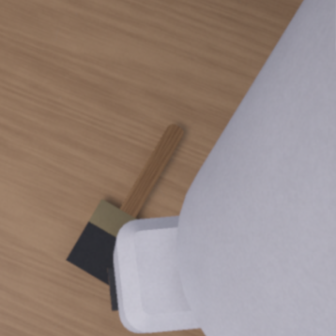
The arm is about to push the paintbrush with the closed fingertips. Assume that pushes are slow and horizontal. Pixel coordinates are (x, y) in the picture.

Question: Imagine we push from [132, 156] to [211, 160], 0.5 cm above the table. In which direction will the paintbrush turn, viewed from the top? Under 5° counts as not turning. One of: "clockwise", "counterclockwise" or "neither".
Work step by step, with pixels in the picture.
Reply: In the picture, it goes mostly right.
The center of mass is at [124, 218].
The push's line passes above the center of mass.
Pushing right, above the center of mass, turns it clockwise.
Answer: clockwise
